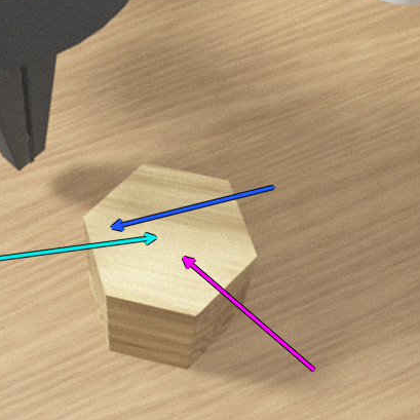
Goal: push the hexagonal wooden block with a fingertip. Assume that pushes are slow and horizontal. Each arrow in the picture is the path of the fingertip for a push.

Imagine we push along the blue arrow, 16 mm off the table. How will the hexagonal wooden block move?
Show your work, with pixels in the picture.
The push goes from (272, 187) to (113, 227).
In the picture, it goes mostly left.
The center of mass is at (166, 269). Projected to the push's height, it's at (165, 278).
The push's line passes above the center of mass.
Pushing left, above the center of mass, turns it counterclockwise.
Answer: It slides, and turns counterclockwise by about 55° (seen from above).
